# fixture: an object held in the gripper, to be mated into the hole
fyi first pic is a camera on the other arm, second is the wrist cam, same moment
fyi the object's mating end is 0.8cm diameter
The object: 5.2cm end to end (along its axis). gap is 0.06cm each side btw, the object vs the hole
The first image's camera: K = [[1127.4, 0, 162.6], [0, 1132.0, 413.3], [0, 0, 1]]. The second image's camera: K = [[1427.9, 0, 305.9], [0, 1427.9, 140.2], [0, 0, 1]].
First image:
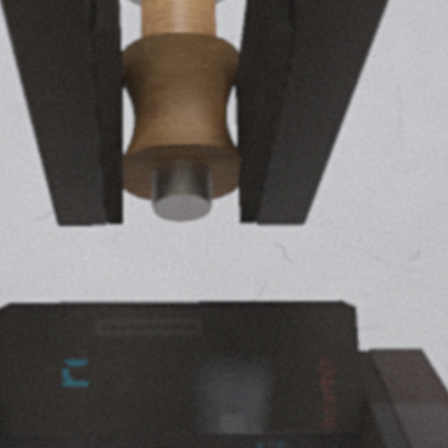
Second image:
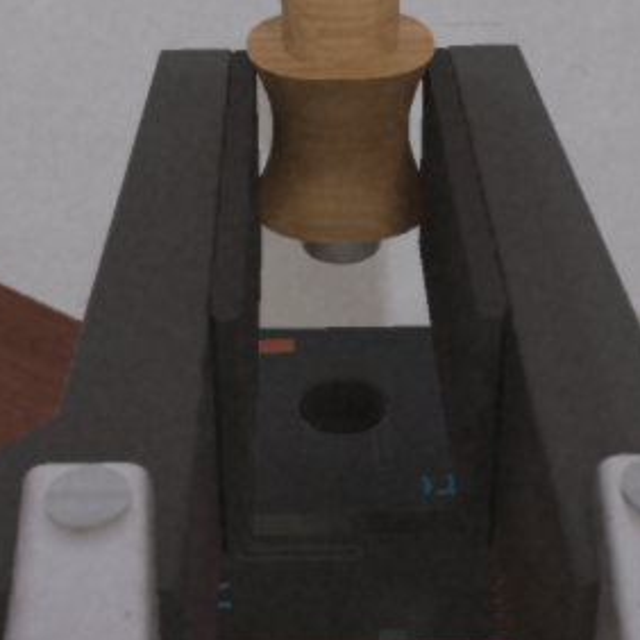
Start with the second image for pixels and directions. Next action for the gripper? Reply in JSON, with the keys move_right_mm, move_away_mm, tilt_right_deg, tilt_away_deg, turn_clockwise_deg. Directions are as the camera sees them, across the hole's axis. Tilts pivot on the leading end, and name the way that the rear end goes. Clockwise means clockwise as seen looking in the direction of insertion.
{"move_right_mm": 0.1, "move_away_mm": 0.2, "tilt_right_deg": 0, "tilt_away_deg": 0, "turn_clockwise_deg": 0}
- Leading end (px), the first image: x=182, y=208
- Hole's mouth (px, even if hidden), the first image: x=185, y=350
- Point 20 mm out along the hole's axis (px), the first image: x=182, y=207
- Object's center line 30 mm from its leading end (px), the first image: x=178, y=14
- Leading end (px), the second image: x=341, y=243
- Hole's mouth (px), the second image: x=342, y=403
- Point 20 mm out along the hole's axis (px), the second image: x=342, y=239
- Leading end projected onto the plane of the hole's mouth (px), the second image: x=341, y=404
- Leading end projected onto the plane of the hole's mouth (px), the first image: x=184, y=349
